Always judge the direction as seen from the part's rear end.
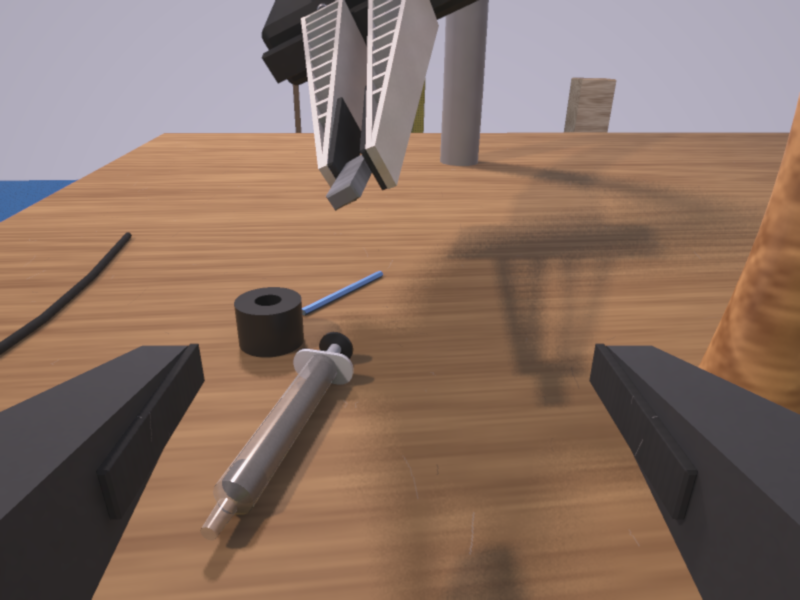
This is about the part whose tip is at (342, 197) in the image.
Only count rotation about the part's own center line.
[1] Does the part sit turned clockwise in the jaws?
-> Yes

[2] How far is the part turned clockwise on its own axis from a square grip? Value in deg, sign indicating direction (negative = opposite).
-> 7.1

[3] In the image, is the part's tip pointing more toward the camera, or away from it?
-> Toward
